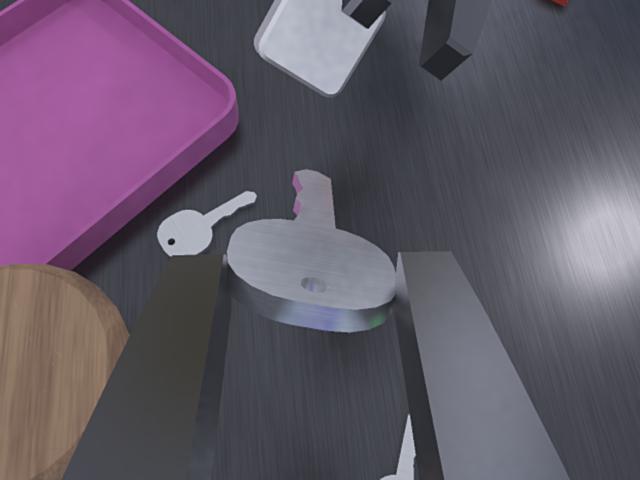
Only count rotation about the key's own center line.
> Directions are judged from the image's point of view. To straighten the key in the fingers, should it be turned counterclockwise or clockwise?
Counterclockwise
